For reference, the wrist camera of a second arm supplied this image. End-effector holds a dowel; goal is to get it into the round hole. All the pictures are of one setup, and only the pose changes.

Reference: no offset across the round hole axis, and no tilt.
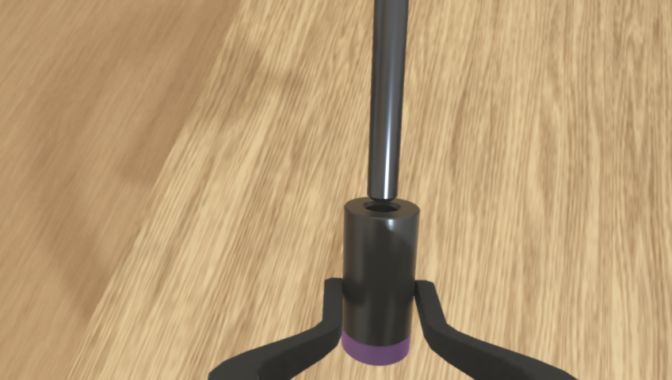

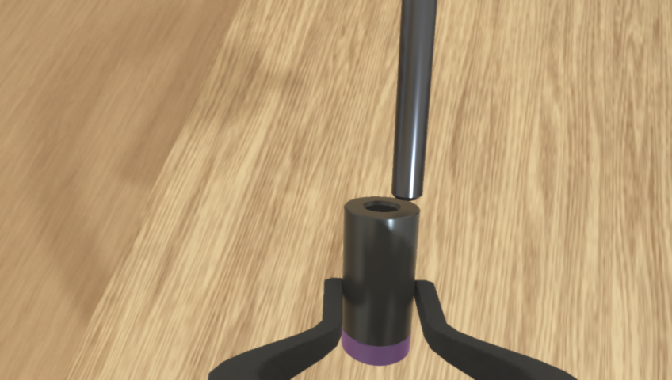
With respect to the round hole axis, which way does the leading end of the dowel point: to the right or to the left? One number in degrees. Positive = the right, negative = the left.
0.0

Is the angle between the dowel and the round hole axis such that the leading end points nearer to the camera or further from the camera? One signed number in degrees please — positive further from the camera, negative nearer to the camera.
0.0

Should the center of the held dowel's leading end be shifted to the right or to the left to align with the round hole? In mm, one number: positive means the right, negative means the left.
-7.3

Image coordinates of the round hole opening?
(381, 206)

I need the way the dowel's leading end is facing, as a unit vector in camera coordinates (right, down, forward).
[-0.01, 0.97, 0.25]

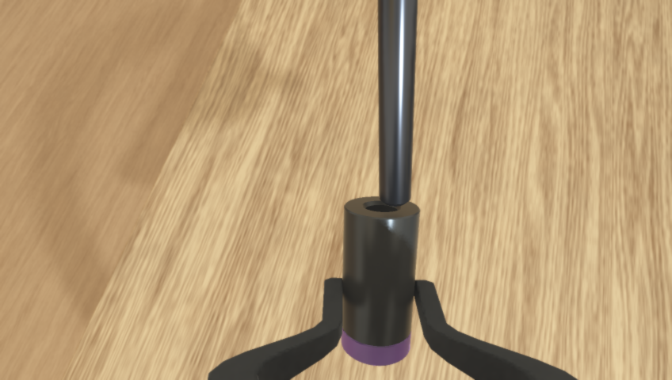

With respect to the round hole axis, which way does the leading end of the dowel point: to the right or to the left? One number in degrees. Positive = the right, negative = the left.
+2.4

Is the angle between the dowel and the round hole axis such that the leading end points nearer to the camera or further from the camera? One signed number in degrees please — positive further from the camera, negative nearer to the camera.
+11.2

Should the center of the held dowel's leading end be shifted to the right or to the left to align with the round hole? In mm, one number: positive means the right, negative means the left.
-3.8

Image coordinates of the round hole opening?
(381, 206)

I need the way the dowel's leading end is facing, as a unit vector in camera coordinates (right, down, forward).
[0.06, 0.91, 0.42]

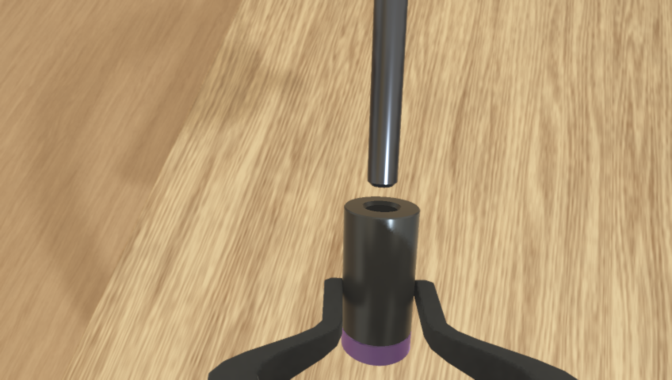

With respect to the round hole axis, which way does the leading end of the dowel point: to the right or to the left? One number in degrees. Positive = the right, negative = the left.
0.0

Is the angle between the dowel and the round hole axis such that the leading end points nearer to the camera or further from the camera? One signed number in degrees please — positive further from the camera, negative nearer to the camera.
+0.1

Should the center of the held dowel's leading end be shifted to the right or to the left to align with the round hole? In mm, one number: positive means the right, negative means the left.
+0.2

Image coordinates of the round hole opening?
(381, 206)

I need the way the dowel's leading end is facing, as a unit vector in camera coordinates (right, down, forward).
[-0.01, 0.97, 0.25]

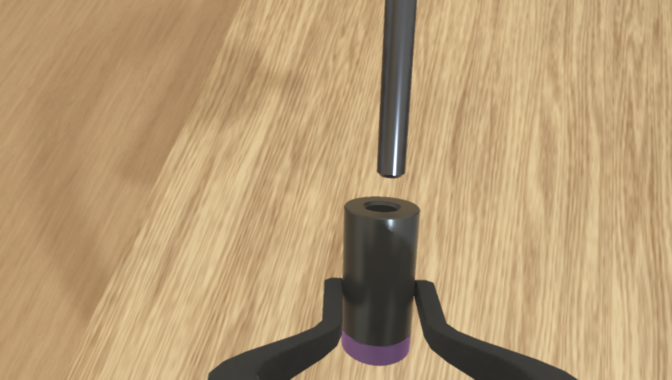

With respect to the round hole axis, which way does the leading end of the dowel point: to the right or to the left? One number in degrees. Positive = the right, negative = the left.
-0.3

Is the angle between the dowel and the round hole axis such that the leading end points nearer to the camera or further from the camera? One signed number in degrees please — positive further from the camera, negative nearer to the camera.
+0.5

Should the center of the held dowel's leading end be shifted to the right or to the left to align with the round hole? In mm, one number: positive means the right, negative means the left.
-2.3

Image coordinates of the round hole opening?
(381, 206)

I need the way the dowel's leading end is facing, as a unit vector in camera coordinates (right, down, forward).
[-0.02, 0.97, 0.26]

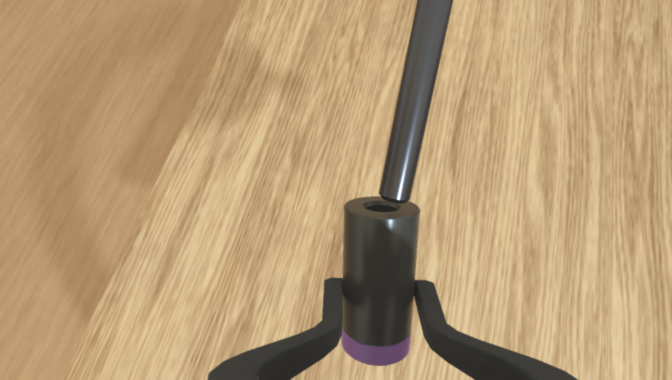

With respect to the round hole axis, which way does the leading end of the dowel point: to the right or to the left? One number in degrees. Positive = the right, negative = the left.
-8.4

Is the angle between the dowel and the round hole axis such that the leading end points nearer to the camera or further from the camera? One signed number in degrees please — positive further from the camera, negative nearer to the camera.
-4.6

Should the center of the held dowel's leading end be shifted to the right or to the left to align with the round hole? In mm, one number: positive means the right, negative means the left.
-3.4

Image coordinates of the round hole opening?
(381, 206)

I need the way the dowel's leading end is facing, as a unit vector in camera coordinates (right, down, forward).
[-0.17, 0.97, 0.19]

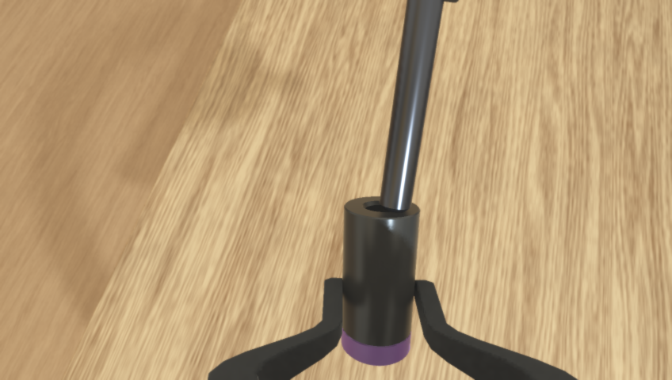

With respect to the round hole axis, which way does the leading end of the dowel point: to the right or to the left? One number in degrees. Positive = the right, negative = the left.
-4.9

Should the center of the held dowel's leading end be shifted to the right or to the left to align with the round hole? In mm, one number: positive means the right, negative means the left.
-3.8

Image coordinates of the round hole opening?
(381, 206)

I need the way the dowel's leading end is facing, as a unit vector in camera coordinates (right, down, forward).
[-0.10, 0.96, 0.25]

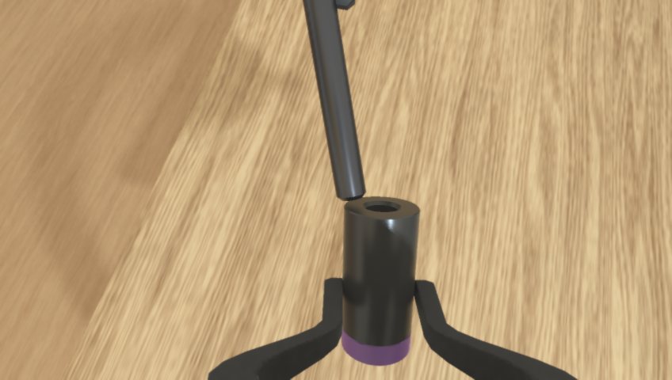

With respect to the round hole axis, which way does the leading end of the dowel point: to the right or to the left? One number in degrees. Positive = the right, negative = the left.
+10.9

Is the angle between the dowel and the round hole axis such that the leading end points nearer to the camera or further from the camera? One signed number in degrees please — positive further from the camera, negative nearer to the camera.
-4.0

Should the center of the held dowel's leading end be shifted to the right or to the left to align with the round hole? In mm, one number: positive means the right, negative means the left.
+9.1

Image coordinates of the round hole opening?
(381, 206)

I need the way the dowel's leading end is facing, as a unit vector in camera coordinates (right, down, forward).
[0.17, 0.97, 0.16]
